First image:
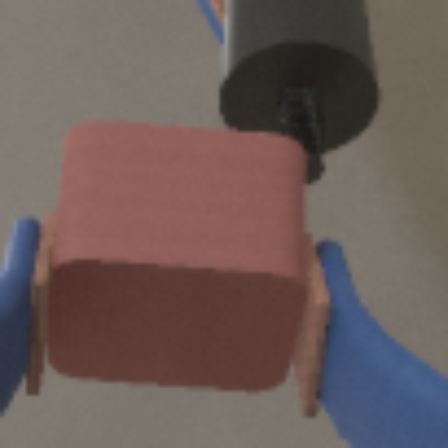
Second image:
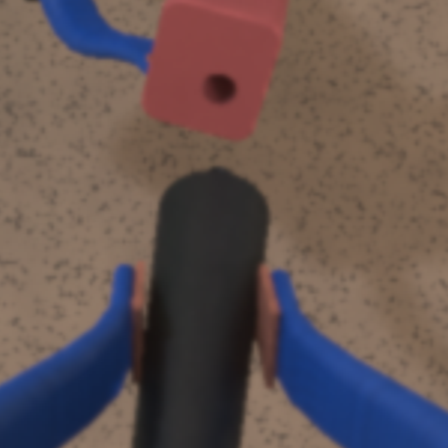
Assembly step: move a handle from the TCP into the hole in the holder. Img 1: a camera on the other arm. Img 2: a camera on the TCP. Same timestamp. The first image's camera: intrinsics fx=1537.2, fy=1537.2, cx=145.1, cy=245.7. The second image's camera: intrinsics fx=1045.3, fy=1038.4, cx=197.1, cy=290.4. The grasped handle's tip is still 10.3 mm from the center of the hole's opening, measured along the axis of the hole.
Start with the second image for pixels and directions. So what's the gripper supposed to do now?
Swing the handle's tail end 3° to the left, pivoting on its tip. Shift the handle 4 mm to the left and 13 mm toward the viewer. Then push it straight in.
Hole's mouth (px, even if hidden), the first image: (198, 204)
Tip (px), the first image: (301, 171)
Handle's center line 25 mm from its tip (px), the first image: (296, 39)
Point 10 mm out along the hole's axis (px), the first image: (201, 142)
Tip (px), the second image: (218, 177)
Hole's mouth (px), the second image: (219, 89)
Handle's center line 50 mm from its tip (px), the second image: (197, 354)
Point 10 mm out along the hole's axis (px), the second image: (213, 115)
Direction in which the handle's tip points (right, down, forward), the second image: [0.08, -0.66, 0.75]
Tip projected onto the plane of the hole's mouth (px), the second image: (224, 149)
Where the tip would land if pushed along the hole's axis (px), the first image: (302, 235)
